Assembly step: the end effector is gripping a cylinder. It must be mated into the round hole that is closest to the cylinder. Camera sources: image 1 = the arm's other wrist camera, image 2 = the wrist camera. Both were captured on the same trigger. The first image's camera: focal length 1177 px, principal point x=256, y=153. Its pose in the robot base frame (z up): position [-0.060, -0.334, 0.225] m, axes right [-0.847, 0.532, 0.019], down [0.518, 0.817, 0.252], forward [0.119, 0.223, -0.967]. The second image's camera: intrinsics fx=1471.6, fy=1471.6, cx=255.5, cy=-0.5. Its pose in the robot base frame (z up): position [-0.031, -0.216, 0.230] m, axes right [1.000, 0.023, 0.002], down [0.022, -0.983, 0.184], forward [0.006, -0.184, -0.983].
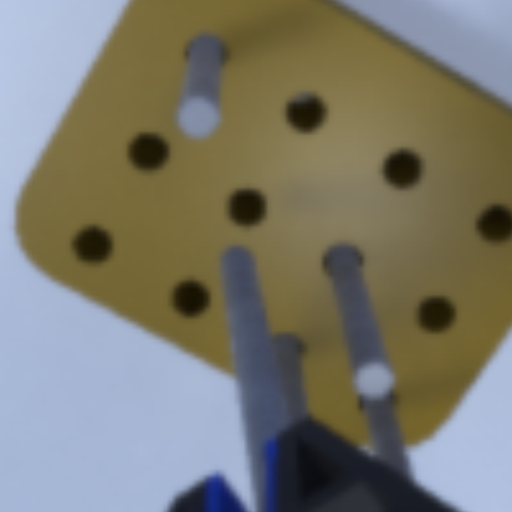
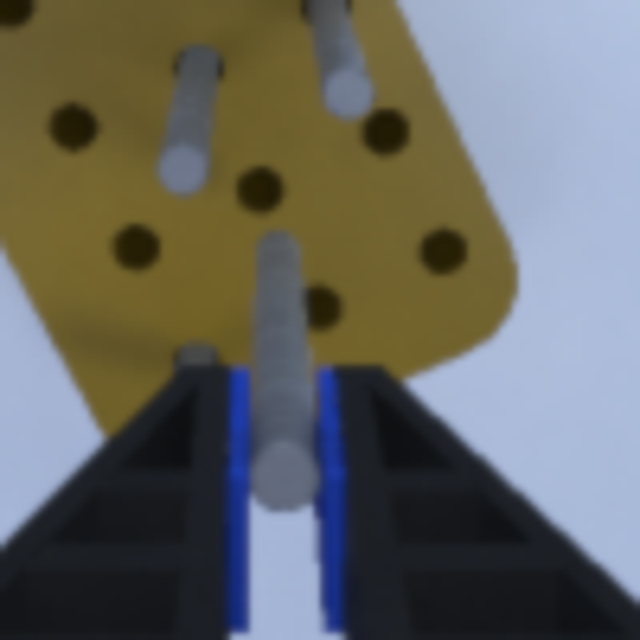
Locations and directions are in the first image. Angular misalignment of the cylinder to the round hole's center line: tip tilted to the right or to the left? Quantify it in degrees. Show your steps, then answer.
Tip at x=236, y=261
30 mm back along its center line: x=254, y=358
If it were straight, that would be at x=237, y=339
The difference has a component of 16.2 px to the right
At about 7.64 px/mm, that's 16.2 / 7.64 = 2.1 mm
Its back end leans asin(2.1 / 30) = 4° that way, so its tip points to the left
Answer: 4 degrees left
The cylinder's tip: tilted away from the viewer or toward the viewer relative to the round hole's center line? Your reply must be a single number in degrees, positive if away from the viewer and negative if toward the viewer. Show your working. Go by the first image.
If it were straight, the cylinder would be seen about 20° from end-on
It's seen about 25° from end-on
Its back end leans 25 - 20 = 5° away from the viewer, so its tip points toward the viewer
Answer: -5
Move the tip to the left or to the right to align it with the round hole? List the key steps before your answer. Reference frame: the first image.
Tip at x=236, y=261, round hole at x=247, y=207
Gap along the axis ≈ 24.4 mm
Pushed straight in, it lands at x=236, y=213
Its miss has a component of 10.7 px to the left
Scale that way ≈ 5.71 px/mm
Offset = 10.7 / 5.71 = 1.9 mm
Answer: right
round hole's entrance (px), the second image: x=259, y=190
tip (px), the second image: x=278, y=251
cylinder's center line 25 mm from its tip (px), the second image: x=279, y=305
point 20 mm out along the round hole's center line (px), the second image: x=260, y=238
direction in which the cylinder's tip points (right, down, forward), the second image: [0.01, -0.07, 1.00]
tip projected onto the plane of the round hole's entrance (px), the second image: x=275, y=190
